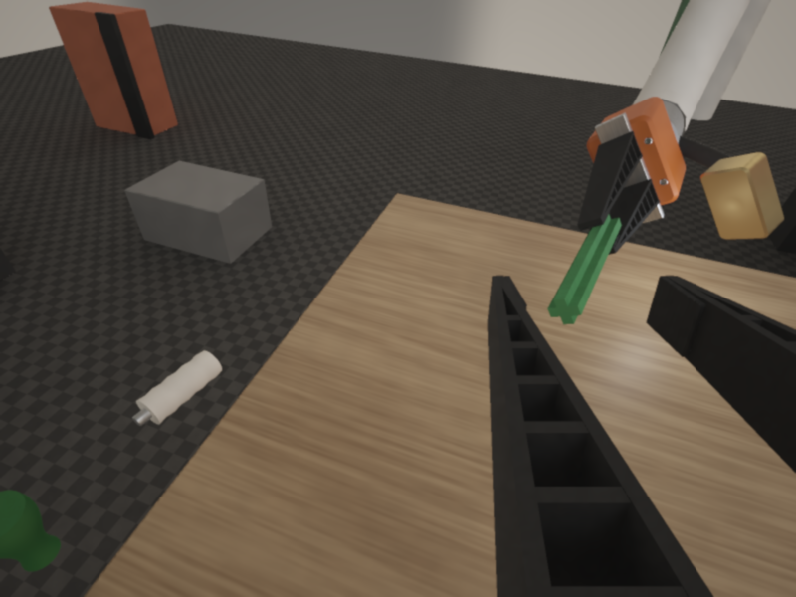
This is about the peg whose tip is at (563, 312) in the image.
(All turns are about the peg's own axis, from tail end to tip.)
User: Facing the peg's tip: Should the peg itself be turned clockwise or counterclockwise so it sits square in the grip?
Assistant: Counterclockwise
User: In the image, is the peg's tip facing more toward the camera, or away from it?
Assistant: Toward
